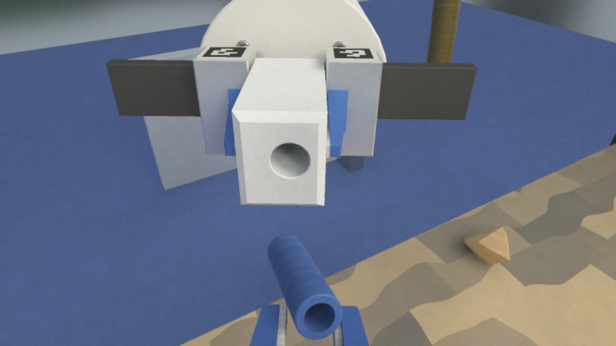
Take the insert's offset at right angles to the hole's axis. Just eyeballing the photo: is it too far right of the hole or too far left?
It's too far right.

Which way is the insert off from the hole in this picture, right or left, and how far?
Right, 1.0 mm

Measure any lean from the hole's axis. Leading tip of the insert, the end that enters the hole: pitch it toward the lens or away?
Toward the lens

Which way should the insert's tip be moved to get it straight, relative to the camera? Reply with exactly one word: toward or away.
toward

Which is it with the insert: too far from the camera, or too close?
Too far from the camera, 9.5 mm.

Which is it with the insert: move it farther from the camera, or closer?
Move it closer to the camera, 9.5 mm.

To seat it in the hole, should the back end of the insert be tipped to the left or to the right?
left

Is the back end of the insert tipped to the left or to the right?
right
